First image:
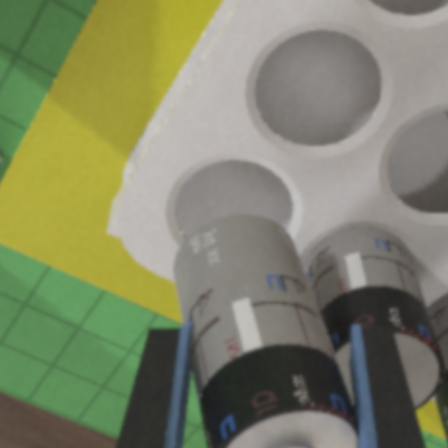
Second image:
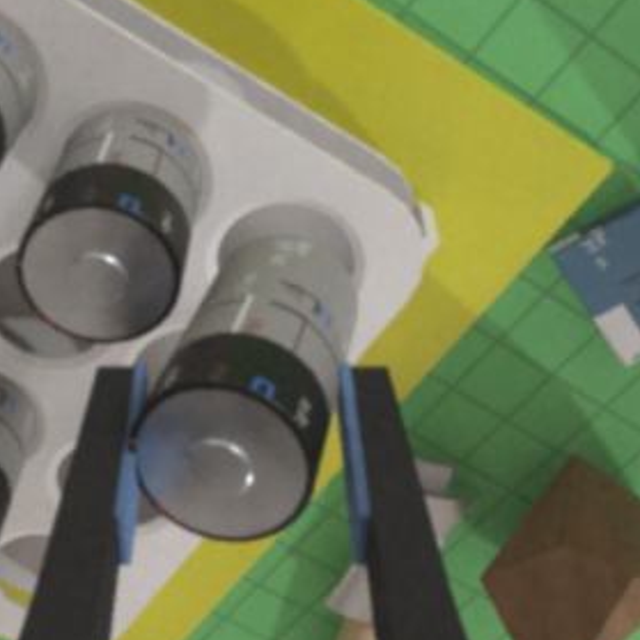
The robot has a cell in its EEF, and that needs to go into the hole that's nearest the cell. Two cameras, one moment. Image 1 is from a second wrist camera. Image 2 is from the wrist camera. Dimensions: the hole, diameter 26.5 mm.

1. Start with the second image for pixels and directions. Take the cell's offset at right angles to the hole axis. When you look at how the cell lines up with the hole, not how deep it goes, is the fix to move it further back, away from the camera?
Yes

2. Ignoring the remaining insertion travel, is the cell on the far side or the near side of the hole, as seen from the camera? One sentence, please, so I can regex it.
It is on the near side.

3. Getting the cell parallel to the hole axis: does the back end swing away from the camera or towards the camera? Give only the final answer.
away

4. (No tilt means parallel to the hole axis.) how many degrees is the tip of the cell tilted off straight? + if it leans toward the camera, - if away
-6.0°
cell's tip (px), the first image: (234, 262)
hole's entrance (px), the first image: (234, 213)
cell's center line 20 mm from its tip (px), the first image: (253, 330)
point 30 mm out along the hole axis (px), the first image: (236, 296)
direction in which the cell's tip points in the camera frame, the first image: [-0.21, -0.62, 0.76]
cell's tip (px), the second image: (285, 301)
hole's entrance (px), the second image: (285, 266)
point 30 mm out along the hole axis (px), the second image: (282, 359)
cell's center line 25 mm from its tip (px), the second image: (257, 372)
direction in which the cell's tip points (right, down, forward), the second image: [0.21, -0.39, 0.90]
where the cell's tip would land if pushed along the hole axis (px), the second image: (286, 257)
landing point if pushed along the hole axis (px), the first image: (233, 221)

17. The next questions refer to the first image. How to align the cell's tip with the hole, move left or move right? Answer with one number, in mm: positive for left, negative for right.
-0.2
